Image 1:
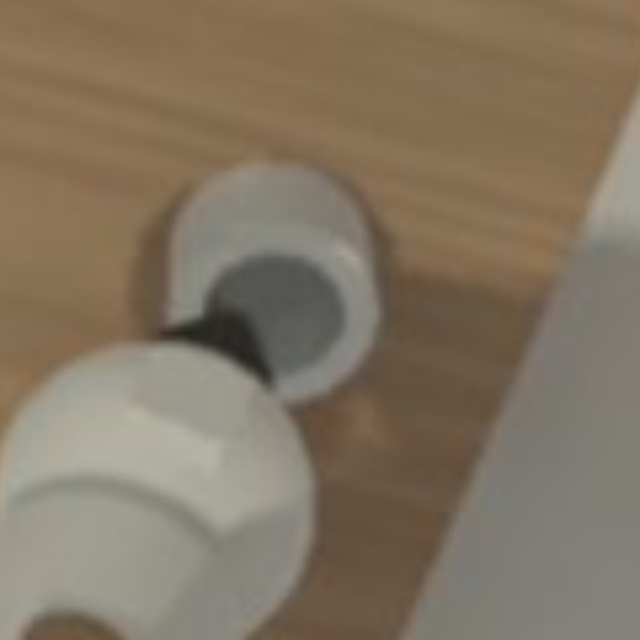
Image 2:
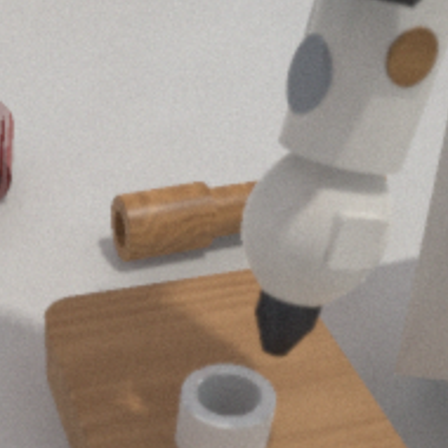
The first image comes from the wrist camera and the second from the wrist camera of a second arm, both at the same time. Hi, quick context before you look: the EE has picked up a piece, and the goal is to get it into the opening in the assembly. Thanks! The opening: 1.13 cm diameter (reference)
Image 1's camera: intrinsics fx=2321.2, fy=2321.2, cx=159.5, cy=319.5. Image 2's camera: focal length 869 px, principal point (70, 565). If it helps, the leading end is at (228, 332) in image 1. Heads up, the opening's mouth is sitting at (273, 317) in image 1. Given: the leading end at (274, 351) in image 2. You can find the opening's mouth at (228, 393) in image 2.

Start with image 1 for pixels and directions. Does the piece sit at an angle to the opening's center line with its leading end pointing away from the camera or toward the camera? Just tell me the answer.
toward
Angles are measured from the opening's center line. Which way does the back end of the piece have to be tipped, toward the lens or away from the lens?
Toward the lens
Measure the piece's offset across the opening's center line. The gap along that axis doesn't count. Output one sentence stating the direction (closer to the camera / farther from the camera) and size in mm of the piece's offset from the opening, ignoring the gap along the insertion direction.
The piece is 5.0 mm closer to the camera.
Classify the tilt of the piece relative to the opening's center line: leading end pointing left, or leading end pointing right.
right
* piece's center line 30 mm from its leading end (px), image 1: (109, 599)
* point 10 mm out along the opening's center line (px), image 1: (276, 381)
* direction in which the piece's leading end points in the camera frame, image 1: [0.28, -0.56, 0.78]
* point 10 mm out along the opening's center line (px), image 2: (237, 347)
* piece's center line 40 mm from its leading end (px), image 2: (365, 76)
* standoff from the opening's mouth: 11.0 mm
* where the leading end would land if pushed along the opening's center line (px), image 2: (262, 402)
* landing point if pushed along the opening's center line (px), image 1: (227, 263)
